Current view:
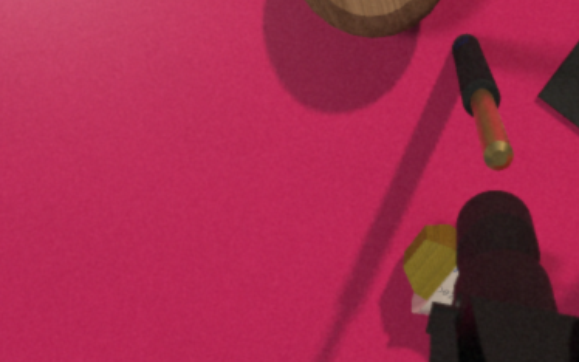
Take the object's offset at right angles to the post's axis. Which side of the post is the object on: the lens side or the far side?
the far side
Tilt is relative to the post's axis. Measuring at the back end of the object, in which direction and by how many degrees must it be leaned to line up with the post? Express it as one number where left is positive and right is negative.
-2°
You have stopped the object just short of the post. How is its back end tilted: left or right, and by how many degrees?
Left, 2°
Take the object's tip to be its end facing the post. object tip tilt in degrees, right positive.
2
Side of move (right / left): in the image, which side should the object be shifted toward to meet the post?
Right
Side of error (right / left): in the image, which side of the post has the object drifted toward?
Left
